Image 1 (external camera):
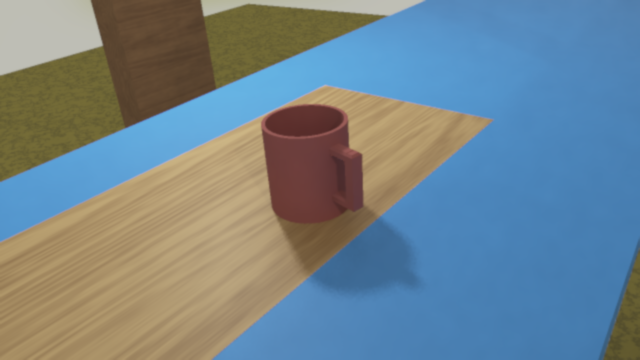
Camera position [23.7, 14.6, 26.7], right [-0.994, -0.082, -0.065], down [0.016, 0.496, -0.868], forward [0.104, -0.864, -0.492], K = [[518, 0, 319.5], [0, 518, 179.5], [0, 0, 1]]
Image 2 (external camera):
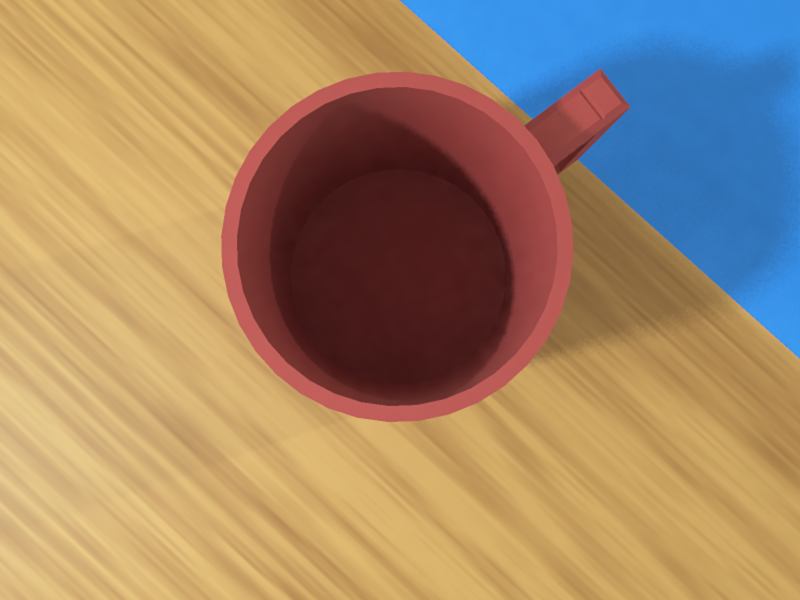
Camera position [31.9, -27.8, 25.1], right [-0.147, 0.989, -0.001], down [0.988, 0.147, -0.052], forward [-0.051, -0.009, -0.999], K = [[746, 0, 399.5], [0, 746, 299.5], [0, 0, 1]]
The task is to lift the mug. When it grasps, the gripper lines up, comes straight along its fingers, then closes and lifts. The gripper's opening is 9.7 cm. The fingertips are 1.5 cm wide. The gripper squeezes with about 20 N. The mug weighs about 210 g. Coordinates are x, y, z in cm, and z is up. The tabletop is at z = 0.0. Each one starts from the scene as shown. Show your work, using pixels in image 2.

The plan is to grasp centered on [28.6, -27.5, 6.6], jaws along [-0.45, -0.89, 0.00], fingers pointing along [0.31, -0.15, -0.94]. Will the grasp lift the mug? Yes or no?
Open fingertips: [275, 97] and [592, 319]
Their height above the table: 6.6 cm
Way in: clear.
The fingers overlap it by 2.4 cm from their tips.
Width at the pads: 7.5 cm
Once gripped, the pads press on it about 10° from head-on.
Weight: about 210 g
Center of mass: [414, 253]
The pads can hold that.
Answer: Yes

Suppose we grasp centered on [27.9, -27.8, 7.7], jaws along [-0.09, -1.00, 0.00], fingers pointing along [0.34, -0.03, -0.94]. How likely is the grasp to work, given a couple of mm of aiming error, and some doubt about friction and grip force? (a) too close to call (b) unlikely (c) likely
Open fingertips: [226, 120] and [626, 217]
Their height above the table: 7.7 cm
Way in: clear.
The fingers overlap it by 1.2 cm from their tips.
Width at the pads: 7.2 cm
Once gripped, the pads press on it about 20° from head-on.
Weight: about 210 g
Center of mass: [414, 253]
The pads can hold that.
Answer: c

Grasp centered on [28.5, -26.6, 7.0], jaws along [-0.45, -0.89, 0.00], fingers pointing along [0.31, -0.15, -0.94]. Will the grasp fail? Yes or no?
Open fingertips: [305, 94] and [630, 322]
Their height above the table: 7.0 cm
Way in: clear.
The fingers overlap it by 1.9 cm from their tips.
Width at the pads: 7.2 cm
Once gripped, the pads press on it about 20° from head-on.
Weight: about 210 g
Center of mass: [414, 253]
The pads can hold that.
Answer: No

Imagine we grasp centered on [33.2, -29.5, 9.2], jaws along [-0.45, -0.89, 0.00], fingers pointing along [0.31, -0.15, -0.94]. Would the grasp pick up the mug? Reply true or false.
Open fingertips: [128, 253] and [499, 518]
Their height above the table: 9.2 cm
Way in: clear.
Between the pads: nothing. They close 0.4 cm short of it.
Answer: false

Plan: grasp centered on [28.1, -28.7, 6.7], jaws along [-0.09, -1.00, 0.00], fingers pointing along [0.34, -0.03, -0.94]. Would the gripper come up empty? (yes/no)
Open fingertips: [198, 134] and [577, 226]
Their height above the table: 6.7 cm
Way in: clear.
The fingers overlap it by 2.2 cm from their tips.
Width at the pads: 7.3 cm
Once gripped, the pads press on it about 20° from head-on.
Weight: about 210 g
Center of mass: [414, 253]
The pads can hold that.
Answer: no
